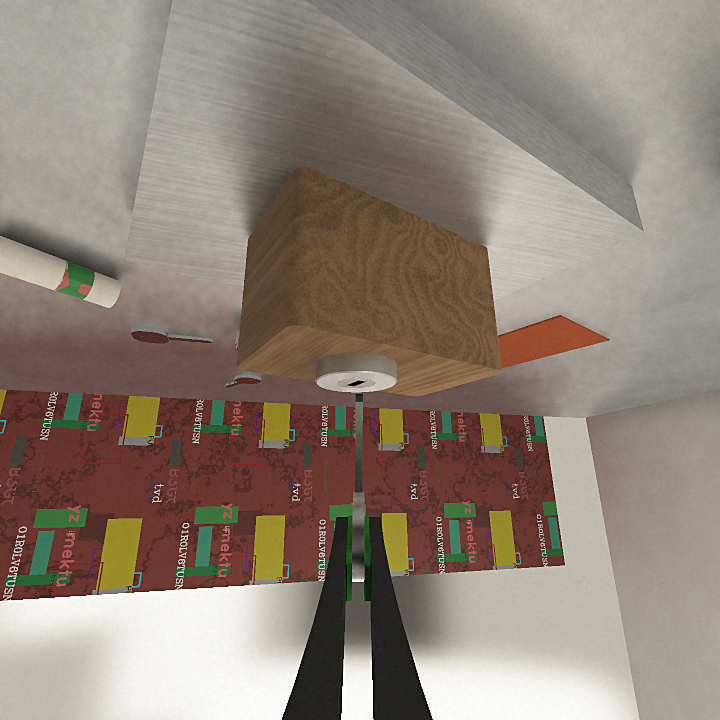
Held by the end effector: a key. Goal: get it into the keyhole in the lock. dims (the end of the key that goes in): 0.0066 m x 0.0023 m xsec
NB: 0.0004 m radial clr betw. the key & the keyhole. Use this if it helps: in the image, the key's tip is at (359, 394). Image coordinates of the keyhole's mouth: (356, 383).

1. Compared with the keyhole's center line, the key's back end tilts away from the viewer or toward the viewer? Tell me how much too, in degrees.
Away, 1°

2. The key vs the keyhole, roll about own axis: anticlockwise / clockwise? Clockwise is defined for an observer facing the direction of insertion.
Anticlockwise

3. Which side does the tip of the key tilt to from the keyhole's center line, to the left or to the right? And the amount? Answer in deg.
Right, 1°

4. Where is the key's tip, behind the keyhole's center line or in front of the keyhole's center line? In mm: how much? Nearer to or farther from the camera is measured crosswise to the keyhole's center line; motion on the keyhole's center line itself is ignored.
Behind, 0.8 mm
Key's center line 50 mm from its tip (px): (358, 564)
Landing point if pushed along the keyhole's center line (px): (359, 383)
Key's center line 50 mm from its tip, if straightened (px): (360, 565)
